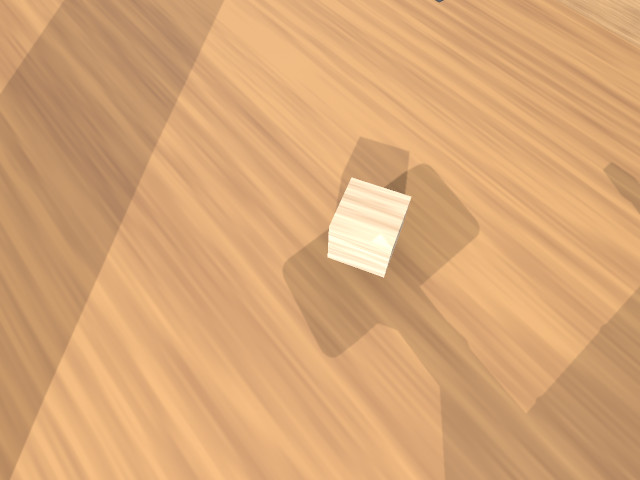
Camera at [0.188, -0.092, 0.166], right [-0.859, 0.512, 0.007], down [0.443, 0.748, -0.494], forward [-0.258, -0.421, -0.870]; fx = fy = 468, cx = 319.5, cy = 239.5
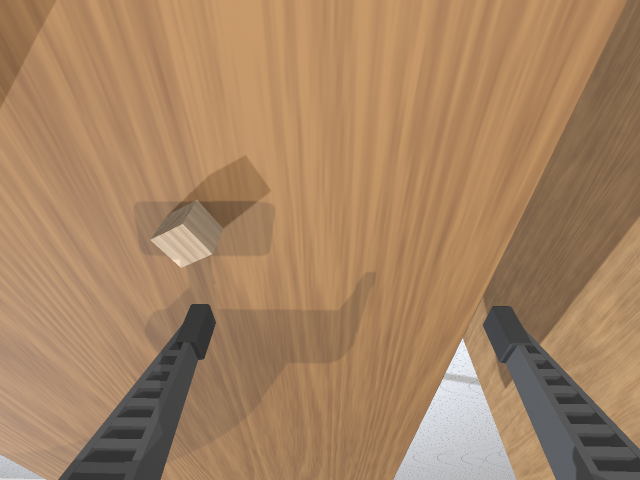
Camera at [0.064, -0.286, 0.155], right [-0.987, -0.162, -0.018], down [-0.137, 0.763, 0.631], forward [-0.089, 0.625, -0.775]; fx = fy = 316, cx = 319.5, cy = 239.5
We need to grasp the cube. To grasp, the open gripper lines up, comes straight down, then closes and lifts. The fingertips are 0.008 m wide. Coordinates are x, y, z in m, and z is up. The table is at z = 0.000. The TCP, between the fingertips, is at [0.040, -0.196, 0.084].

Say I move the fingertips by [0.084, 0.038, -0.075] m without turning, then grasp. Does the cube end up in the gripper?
Yes.

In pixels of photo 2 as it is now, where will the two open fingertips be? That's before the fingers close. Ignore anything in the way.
[108, 235] and [271, 235]

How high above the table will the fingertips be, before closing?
0.009 m

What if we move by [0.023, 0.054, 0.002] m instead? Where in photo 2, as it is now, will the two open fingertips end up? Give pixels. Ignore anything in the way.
[166, 383] and [380, 385]

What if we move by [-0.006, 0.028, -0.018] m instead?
[241, 320] and [453, 321]
